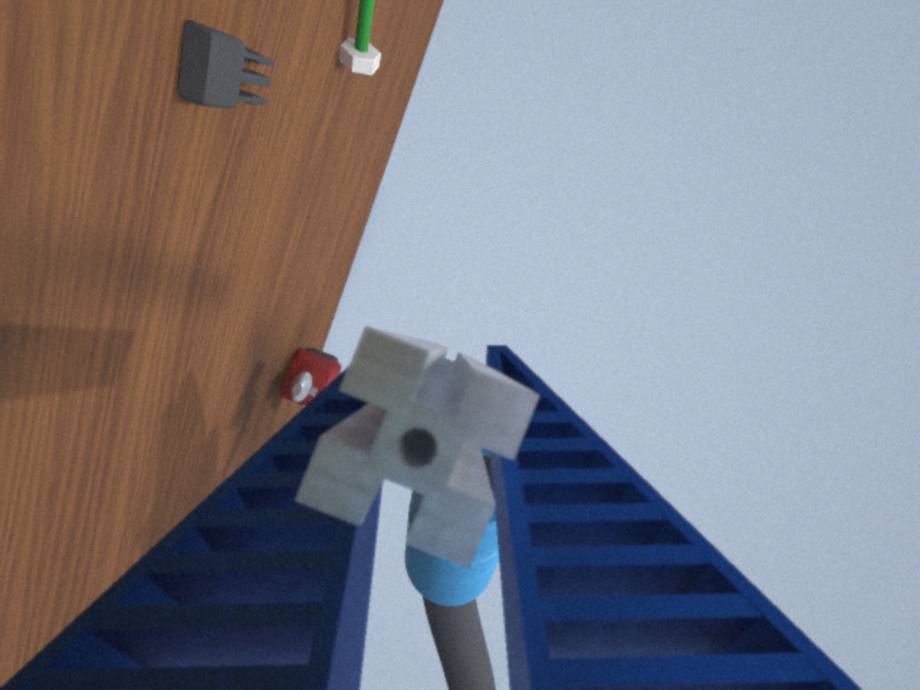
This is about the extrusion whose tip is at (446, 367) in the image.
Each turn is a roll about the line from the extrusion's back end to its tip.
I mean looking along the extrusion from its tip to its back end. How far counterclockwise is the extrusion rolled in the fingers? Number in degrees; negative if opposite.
22
